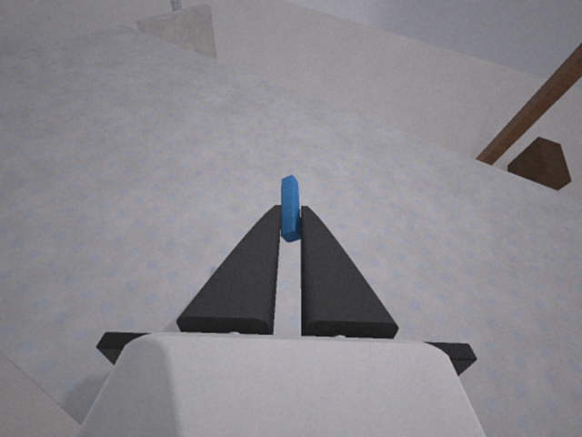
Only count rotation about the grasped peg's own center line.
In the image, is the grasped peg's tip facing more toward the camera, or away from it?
away
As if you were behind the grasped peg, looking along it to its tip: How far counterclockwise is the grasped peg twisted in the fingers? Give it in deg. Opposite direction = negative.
30
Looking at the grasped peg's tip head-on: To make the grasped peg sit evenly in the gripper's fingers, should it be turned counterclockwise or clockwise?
counterclockwise
